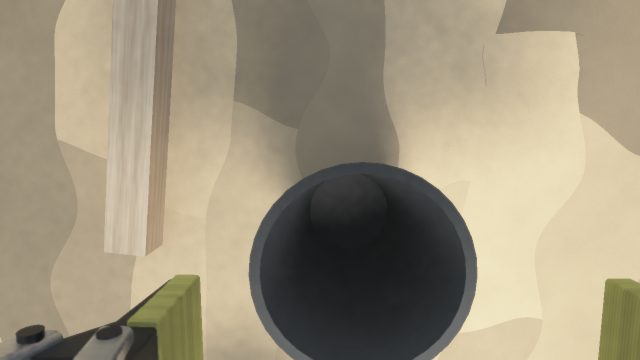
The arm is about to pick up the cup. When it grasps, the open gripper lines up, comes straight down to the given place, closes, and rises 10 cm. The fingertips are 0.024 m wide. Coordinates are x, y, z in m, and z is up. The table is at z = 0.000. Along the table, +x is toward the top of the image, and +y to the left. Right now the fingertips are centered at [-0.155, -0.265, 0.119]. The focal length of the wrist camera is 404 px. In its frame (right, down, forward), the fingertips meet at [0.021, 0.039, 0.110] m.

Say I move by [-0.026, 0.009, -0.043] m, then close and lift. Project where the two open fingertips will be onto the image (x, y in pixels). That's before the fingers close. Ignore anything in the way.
[218, 331] and [497, 335]

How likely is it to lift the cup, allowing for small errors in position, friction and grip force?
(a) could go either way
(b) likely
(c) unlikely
a
